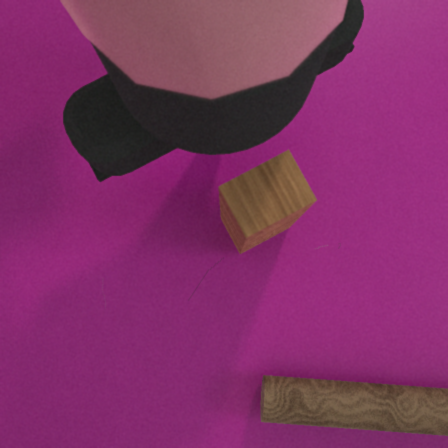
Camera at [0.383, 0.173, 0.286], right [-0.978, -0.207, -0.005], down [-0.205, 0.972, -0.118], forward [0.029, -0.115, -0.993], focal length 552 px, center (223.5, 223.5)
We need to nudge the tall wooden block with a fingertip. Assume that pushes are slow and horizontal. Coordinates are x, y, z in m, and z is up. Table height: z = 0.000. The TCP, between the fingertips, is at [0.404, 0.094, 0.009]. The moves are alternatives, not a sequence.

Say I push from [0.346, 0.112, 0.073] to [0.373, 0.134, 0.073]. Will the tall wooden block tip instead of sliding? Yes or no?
Yes

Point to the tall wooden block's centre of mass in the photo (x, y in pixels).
[260, 211]

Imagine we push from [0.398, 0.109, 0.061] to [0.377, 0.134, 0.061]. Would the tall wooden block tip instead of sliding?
Yes.
